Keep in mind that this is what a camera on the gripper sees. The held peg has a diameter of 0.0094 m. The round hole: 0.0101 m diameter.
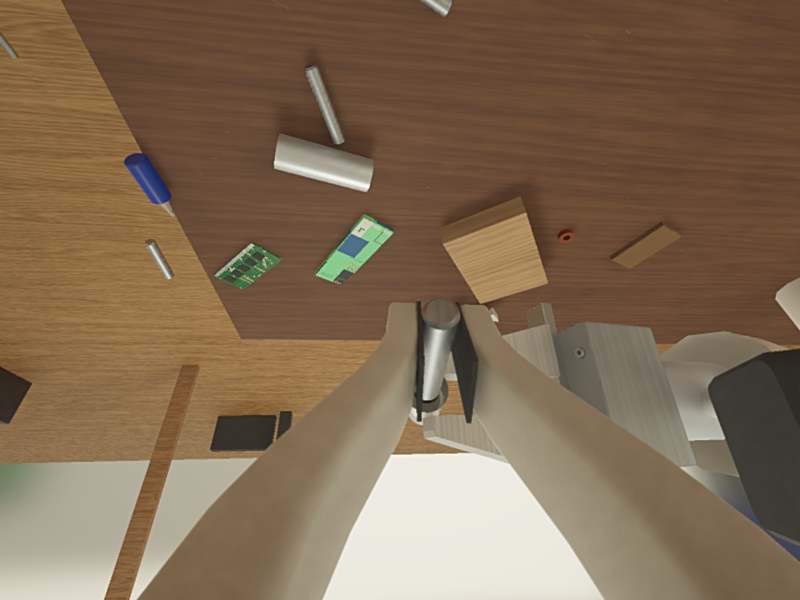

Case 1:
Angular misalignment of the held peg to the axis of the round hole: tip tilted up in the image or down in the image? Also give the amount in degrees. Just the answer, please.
down, 10°

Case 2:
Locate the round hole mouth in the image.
(426, 389)

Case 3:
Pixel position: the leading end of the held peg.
(427, 388)

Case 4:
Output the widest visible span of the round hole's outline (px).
28 px

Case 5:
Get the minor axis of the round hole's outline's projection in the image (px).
27 px

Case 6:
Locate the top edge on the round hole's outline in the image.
(426, 376)

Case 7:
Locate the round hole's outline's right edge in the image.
(439, 389)

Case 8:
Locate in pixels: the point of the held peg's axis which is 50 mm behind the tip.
(439, 319)

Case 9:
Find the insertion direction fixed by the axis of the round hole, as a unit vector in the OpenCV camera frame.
[0.04, 0.41, 0.91]

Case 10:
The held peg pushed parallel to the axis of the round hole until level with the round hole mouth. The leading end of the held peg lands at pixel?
(426, 389)
